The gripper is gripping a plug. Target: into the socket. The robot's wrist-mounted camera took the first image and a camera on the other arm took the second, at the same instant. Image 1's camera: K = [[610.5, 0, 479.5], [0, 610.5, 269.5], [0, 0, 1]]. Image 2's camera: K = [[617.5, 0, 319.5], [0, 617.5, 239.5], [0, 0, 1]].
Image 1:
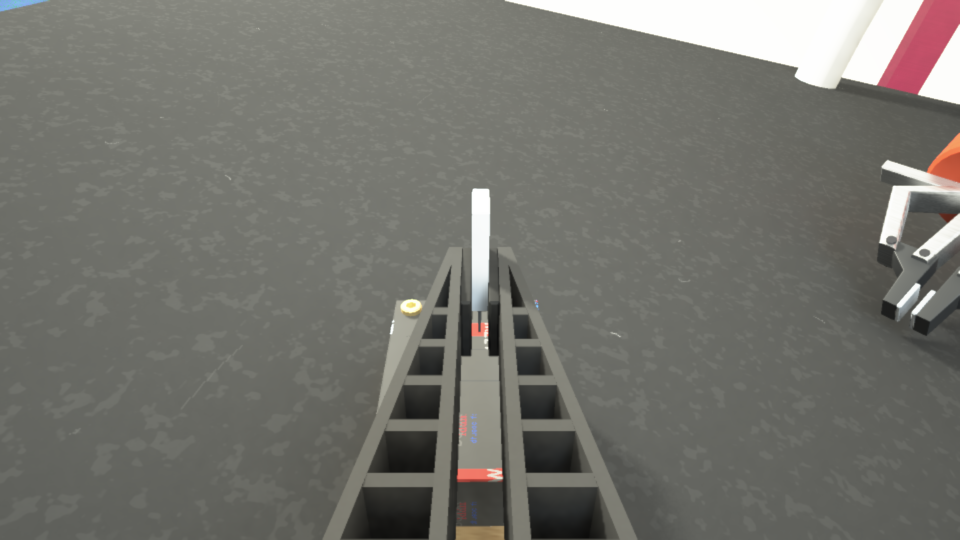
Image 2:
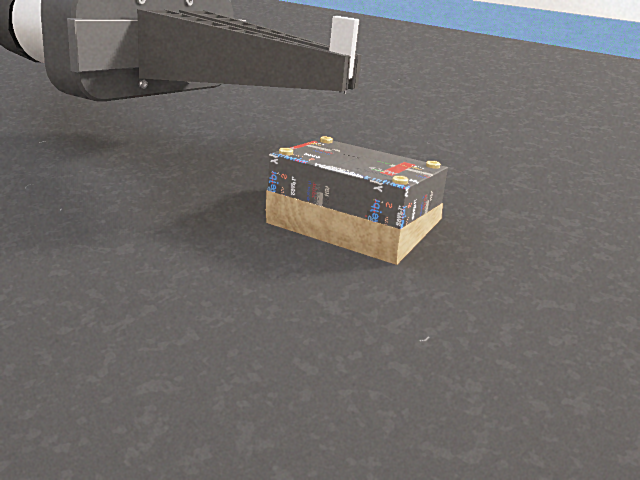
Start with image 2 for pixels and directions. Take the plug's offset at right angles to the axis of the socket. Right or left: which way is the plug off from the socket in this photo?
It's off to the left.
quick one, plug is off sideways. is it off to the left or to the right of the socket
to the left
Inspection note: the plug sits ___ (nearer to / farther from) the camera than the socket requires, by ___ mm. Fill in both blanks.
Nearer to, 3 mm
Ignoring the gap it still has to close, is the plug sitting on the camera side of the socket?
Yes
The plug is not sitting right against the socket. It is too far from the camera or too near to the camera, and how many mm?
Too near to the camera, by 3 mm.
